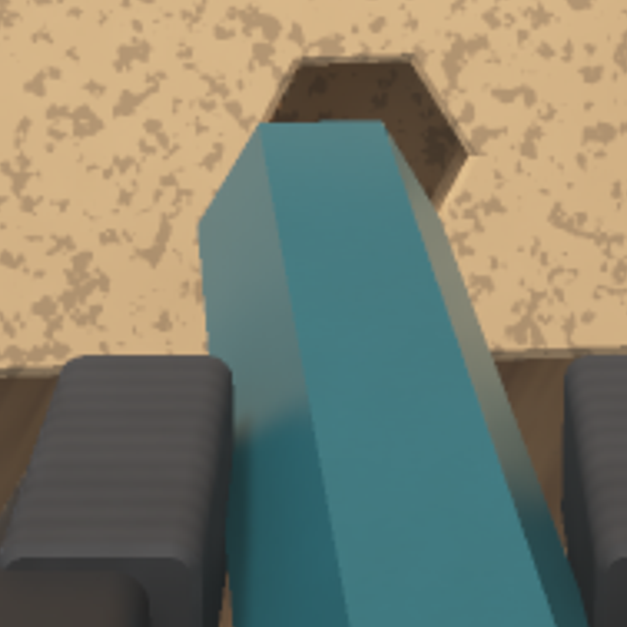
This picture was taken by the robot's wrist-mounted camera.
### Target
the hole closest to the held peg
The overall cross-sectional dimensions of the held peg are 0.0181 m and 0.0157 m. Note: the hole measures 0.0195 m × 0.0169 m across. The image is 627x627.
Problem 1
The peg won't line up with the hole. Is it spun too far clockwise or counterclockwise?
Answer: It's spun 2° too far clockwise.

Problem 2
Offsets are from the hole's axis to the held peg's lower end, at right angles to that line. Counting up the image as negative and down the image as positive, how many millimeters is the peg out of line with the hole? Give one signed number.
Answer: +2.2 mm

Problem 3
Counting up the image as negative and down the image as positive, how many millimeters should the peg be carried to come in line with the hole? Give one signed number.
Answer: -2.2 mm

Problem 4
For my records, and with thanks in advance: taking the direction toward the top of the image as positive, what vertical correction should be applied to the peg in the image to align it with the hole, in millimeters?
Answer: +2.2 mm

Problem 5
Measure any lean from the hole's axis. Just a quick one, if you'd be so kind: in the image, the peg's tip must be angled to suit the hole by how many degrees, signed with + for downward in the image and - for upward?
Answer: +15°

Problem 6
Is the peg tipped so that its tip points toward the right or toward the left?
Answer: Its tip points toward the left.

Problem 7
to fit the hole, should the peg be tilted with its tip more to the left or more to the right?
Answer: right

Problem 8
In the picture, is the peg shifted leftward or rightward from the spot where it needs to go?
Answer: It's shifted leftward.

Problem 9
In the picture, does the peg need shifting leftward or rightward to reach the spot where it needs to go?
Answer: It needs shifting rightward.
